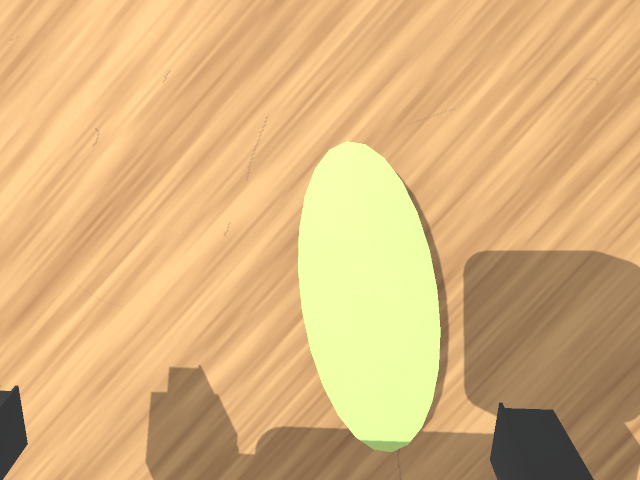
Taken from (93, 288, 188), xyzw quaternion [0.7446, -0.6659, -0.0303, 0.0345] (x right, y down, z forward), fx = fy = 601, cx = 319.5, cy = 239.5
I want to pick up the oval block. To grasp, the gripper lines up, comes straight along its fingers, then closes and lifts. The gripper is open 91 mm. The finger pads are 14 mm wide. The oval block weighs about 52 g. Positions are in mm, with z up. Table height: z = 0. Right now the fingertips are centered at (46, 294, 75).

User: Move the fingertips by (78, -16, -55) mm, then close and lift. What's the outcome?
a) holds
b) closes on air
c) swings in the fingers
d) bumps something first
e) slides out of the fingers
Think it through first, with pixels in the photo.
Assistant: Open fingertips: (201, 70) and (533, 83)
Their height above the table: 20 mm
Way in: clear.
Between the pads: nothing. They close 10 mm to the side of it.
Answer: b
